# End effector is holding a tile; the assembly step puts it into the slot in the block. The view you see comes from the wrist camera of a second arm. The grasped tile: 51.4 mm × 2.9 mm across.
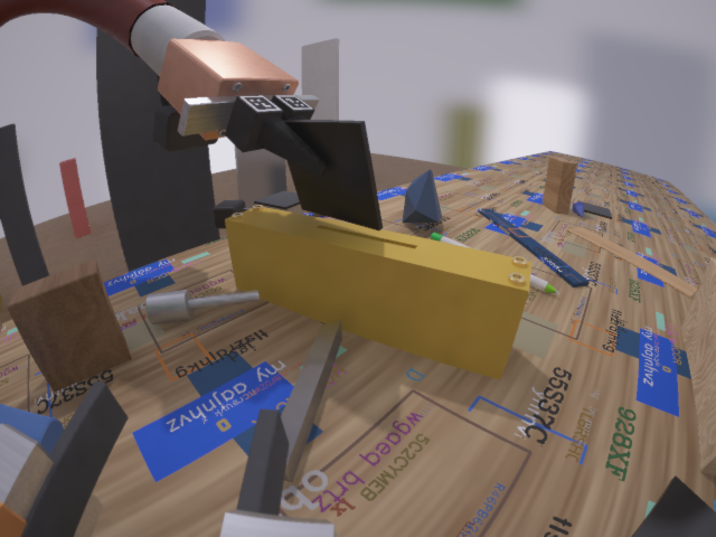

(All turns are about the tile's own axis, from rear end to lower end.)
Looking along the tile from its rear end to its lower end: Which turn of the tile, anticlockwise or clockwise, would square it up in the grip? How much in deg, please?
Anticlockwise, 7°
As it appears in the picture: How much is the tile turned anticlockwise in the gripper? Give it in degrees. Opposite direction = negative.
-7
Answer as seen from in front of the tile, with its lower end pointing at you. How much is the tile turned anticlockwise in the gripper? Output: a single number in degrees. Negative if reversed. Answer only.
7
